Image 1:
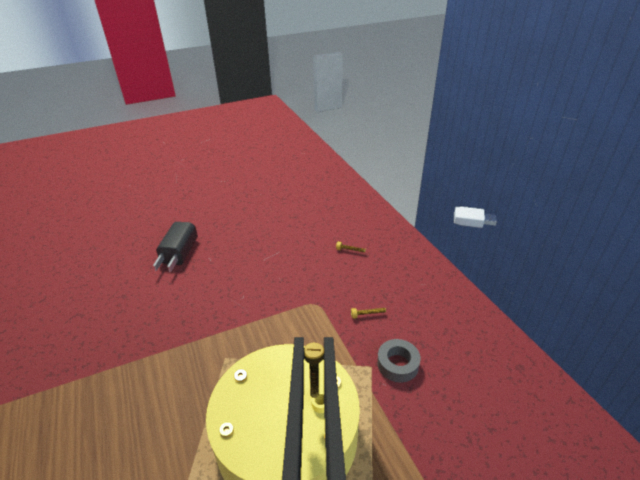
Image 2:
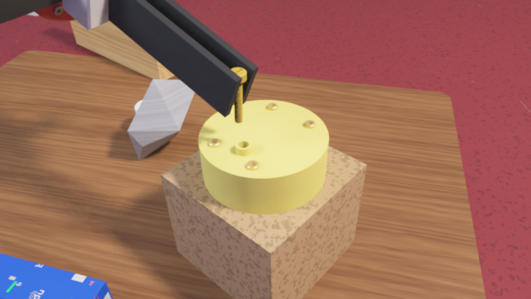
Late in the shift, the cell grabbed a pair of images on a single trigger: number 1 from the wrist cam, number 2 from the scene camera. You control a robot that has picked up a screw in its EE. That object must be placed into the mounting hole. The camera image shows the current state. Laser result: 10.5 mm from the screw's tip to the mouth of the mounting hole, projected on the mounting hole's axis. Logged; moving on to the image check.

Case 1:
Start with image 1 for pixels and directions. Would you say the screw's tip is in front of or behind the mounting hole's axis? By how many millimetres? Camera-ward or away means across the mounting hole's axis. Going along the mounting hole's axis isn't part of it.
4.0 mm in front
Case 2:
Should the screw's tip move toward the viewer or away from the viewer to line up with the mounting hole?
Away
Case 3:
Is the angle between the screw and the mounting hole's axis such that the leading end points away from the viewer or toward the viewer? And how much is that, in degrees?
4 deg toward
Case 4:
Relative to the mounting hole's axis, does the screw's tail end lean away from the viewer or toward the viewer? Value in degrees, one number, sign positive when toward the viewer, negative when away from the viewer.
-4
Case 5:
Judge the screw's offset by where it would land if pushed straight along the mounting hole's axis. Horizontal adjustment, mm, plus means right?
2.4 mm
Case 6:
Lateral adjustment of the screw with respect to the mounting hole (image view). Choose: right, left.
Right
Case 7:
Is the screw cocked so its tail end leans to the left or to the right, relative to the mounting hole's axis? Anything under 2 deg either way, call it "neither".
neither
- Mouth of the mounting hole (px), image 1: (320, 399)
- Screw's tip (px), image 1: (314, 394)
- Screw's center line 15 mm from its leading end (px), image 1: (314, 370)
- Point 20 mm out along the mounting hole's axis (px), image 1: (319, 371)
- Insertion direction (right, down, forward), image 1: [0.02, 0.78, 0.62]
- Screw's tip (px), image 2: (238, 121)
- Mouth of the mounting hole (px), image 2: (243, 144)
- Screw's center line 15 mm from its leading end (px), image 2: (238, 94)
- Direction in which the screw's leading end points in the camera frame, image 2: [-0.02, 0.75, 0.66]
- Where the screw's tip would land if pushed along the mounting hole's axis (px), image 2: (239, 139)
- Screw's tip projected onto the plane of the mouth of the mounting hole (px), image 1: (315, 408)
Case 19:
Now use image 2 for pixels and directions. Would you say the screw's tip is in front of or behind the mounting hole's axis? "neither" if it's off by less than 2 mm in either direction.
Behind
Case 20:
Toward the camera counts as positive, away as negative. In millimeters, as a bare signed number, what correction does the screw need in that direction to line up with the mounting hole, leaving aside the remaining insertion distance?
4.4
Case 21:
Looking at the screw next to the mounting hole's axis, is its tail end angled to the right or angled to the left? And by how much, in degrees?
2 deg right
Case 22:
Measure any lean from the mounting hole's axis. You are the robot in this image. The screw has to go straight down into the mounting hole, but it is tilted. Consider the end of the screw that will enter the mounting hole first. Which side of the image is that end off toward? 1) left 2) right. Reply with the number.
1
